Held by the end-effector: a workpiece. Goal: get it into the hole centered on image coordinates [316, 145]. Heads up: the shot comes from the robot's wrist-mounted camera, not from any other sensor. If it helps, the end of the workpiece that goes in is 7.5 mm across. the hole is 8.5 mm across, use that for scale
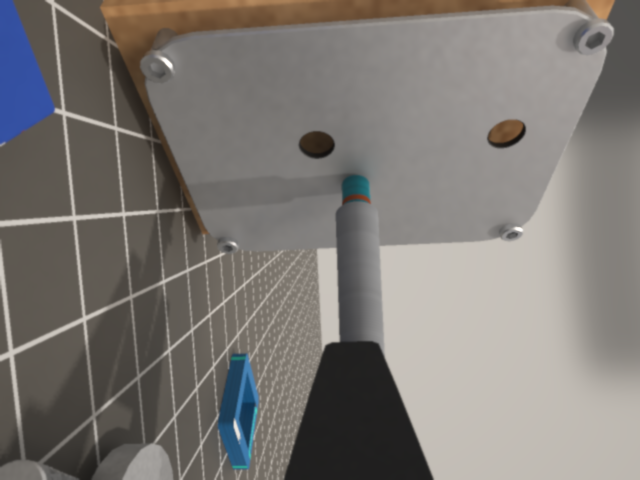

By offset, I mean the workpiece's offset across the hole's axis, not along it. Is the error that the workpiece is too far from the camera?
Yes
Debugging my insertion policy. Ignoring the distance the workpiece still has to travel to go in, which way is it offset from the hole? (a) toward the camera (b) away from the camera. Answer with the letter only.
b
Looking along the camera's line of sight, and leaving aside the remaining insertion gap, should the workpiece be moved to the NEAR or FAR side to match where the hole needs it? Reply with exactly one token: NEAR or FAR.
NEAR
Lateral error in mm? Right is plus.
10 mm
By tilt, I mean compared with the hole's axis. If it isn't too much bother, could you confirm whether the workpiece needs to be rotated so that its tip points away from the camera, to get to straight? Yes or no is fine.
Yes
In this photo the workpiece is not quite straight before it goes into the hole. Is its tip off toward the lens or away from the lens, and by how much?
Toward the lens, 4°
